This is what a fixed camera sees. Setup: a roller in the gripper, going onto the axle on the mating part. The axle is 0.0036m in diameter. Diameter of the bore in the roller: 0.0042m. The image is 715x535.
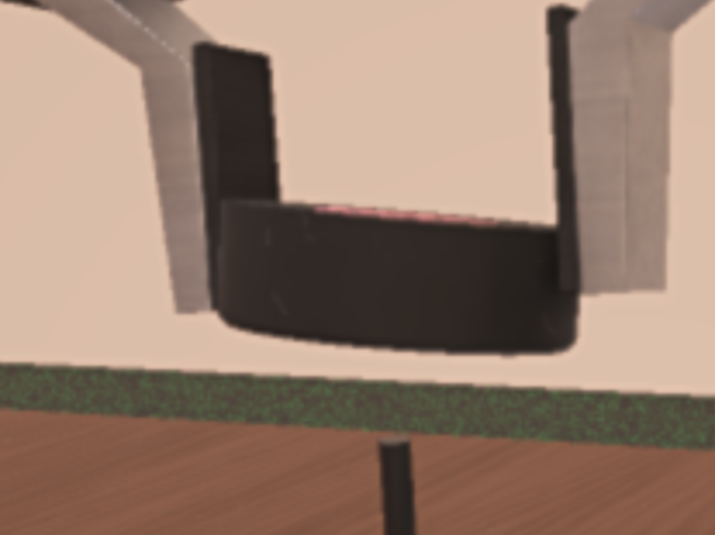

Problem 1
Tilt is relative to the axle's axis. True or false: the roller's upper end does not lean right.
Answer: false

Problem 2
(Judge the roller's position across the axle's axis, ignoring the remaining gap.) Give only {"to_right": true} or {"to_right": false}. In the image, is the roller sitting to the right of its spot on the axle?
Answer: {"to_right": true}

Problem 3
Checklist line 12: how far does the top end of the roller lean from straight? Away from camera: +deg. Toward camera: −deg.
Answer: 3°
